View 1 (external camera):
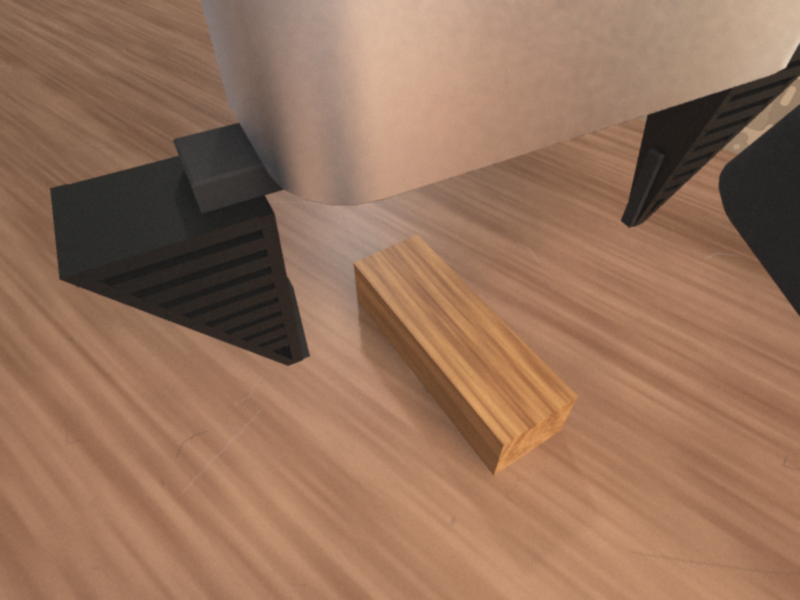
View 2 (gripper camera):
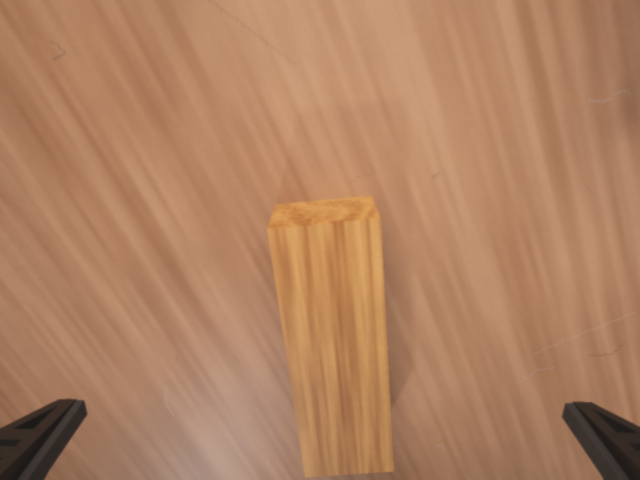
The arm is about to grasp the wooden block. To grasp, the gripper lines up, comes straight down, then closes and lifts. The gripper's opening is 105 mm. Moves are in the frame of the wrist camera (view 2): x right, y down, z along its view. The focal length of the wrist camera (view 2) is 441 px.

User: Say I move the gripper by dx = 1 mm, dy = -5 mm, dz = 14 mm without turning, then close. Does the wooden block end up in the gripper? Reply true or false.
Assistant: false

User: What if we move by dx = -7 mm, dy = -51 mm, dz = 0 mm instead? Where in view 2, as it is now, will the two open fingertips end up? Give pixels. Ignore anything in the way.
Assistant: [55, 177] and [530, 178]

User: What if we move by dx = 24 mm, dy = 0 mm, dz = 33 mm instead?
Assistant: [225, 363] and [580, 365]
